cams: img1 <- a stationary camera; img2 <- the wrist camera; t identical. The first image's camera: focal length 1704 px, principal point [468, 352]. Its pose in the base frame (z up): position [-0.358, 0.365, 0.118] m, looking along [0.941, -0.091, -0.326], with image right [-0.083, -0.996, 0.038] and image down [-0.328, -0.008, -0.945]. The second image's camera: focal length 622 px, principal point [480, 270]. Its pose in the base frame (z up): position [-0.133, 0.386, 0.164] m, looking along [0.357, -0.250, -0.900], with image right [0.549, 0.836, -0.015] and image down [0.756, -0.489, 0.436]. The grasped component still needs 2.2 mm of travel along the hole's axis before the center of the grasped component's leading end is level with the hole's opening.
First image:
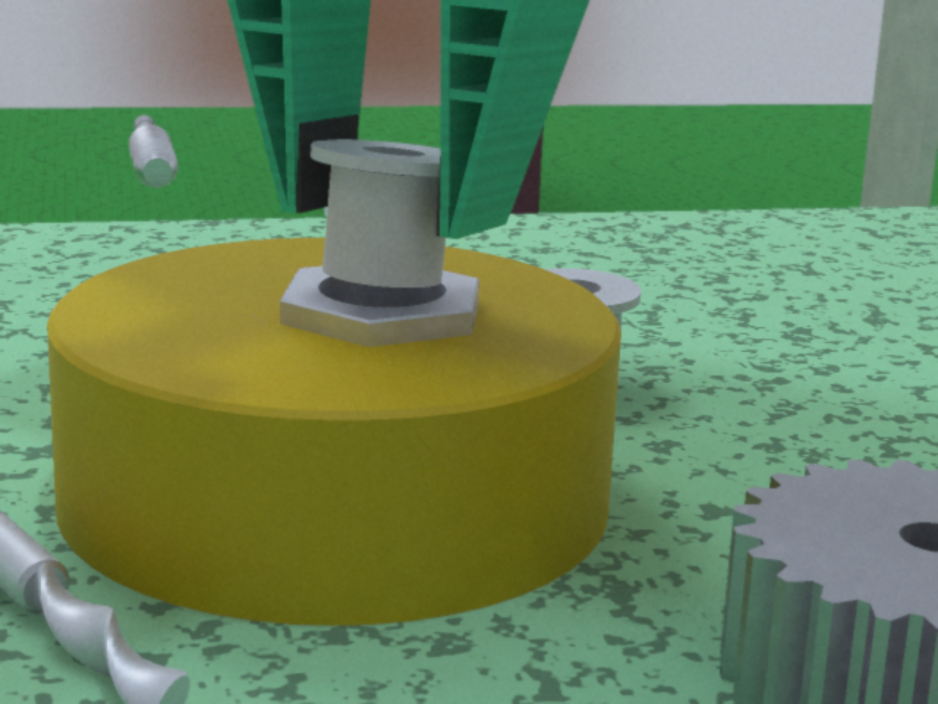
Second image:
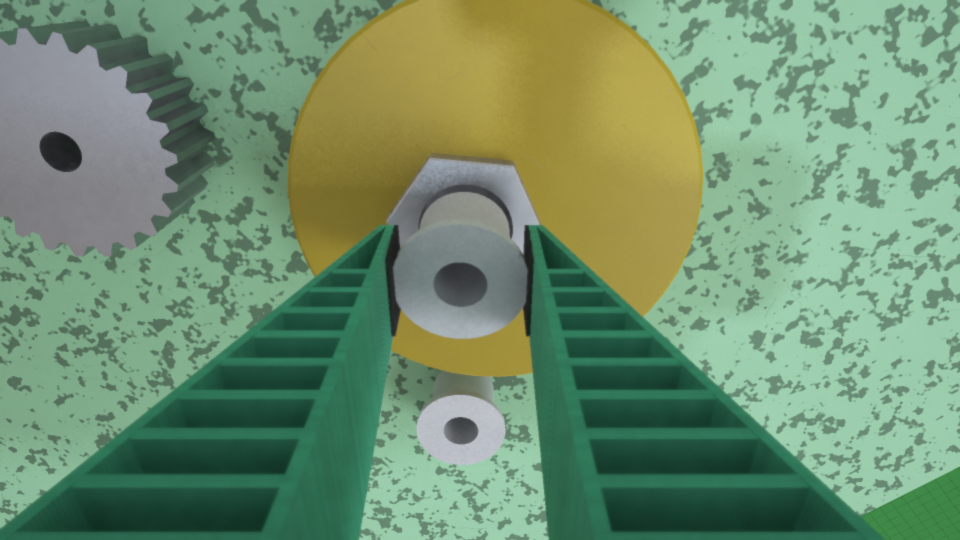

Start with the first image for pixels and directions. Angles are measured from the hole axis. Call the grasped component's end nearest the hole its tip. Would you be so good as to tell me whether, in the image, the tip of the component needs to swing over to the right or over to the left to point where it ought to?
It needs to swing 4° over to the right.
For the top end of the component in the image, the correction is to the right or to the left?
left
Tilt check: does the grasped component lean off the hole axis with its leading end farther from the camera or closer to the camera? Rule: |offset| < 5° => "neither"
Closer
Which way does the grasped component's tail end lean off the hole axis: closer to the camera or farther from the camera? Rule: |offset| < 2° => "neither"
Farther
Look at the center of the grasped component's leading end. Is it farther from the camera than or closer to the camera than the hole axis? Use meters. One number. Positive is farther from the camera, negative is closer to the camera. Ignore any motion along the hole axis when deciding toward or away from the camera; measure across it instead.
0.000
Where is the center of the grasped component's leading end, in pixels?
[382, 275]
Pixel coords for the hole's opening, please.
[382, 287]
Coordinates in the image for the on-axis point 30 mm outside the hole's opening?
[386, 104]
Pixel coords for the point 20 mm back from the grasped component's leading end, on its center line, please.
[393, 152]
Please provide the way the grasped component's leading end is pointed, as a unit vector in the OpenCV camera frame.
[-0.10, 0.97, 0.22]
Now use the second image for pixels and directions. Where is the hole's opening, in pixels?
[465, 229]
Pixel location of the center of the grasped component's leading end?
[464, 232]
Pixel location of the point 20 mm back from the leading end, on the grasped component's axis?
[460, 284]
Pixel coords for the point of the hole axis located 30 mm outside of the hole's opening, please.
[459, 293]
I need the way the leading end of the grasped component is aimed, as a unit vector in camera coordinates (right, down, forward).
[0.02, -0.55, 0.84]
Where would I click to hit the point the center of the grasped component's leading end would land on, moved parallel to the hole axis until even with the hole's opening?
[465, 228]
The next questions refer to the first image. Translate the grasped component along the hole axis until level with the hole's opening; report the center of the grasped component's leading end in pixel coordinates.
[381, 288]
